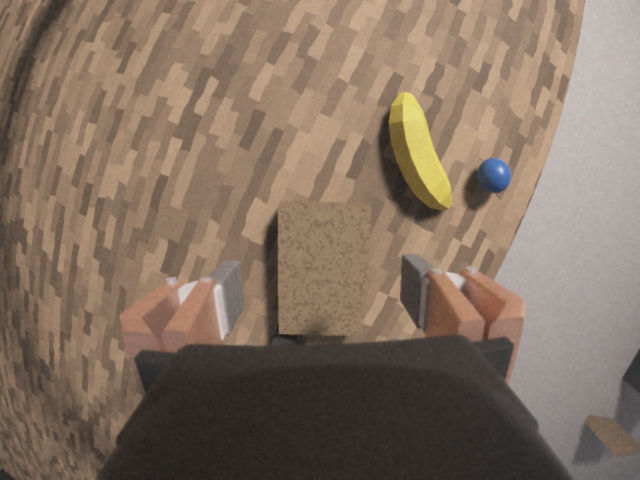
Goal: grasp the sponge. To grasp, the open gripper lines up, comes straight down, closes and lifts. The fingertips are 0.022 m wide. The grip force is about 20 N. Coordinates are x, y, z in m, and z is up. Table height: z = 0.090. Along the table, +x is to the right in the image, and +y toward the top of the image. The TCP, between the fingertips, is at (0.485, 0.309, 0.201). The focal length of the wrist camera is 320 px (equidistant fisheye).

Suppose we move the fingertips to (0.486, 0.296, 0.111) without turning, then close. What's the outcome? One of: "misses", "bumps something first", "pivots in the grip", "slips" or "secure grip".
secure grip

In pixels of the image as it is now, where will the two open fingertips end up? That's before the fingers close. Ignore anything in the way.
(270, 260) and (371, 257)

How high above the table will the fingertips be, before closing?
0.021 m
